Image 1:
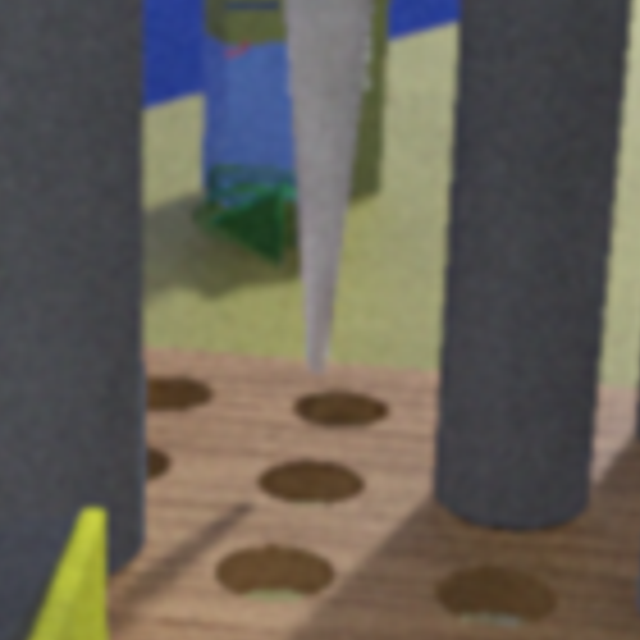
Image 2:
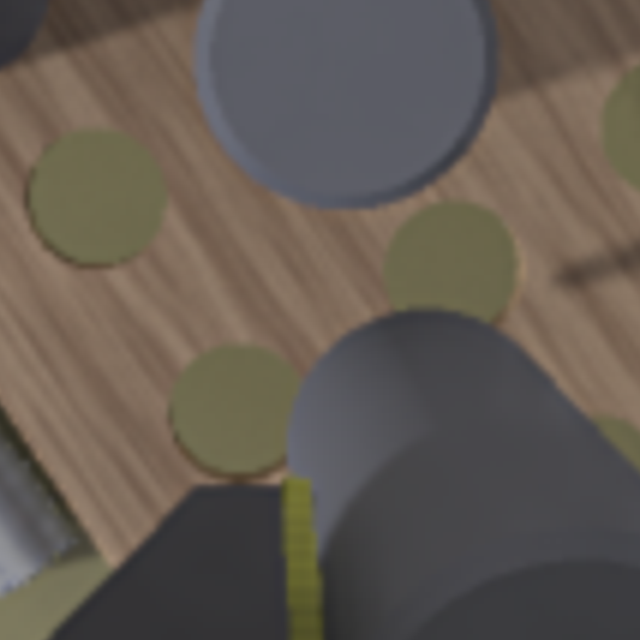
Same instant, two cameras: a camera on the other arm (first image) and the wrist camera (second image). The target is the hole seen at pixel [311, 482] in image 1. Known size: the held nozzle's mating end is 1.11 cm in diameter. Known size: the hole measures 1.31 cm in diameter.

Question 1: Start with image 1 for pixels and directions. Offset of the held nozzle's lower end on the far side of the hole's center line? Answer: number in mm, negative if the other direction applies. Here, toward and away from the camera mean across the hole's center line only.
10
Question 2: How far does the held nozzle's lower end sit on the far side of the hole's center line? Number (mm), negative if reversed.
10
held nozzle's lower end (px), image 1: (317, 370)
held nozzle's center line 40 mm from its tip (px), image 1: (327, 47)
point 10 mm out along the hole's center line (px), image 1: (313, 404)
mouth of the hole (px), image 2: (454, 271)
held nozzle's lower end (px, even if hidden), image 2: (382, 351)
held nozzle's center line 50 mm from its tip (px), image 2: (422, 439)
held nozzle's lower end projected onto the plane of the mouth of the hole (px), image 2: (375, 337)
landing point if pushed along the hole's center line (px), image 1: (314, 450)
